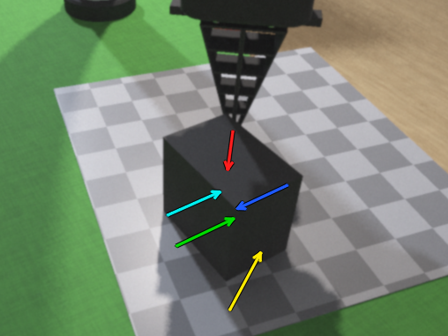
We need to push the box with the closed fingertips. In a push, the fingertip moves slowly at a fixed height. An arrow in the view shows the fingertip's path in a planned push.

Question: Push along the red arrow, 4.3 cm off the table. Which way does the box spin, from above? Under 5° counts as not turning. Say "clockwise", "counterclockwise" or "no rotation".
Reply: counterclockwise
